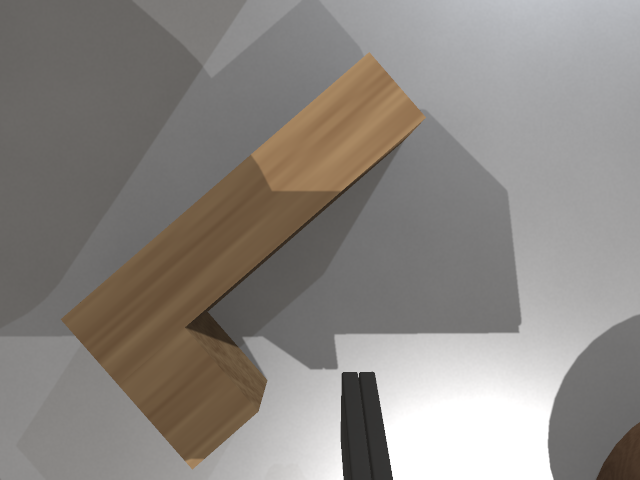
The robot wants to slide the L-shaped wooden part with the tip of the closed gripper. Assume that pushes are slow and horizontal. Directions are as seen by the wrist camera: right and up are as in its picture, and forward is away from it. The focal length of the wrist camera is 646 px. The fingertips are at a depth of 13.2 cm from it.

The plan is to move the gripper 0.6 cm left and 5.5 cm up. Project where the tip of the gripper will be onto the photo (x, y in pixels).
(325, 133)

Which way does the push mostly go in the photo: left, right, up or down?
up

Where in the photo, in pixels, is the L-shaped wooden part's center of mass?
(240, 255)

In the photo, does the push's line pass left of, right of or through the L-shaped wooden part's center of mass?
Right of it

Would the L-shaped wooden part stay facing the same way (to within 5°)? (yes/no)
no

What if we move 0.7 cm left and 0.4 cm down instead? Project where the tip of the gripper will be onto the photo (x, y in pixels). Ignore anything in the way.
(324, 424)

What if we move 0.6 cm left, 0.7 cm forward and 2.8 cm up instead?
(327, 267)

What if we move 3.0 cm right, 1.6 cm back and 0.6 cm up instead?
(528, 392)
